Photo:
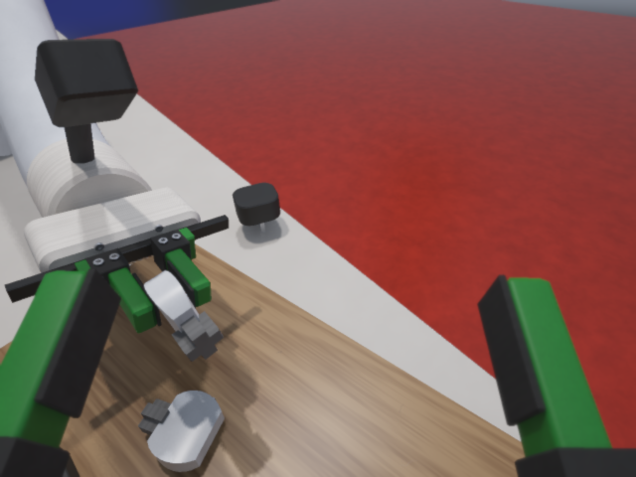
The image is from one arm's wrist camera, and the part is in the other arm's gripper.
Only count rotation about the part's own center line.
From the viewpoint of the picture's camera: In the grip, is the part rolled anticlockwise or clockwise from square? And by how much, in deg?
Anticlockwise, 17°

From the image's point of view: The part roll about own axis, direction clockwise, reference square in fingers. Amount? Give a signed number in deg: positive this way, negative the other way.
-17

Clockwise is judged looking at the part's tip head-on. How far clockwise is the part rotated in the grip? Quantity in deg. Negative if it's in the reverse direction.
-17
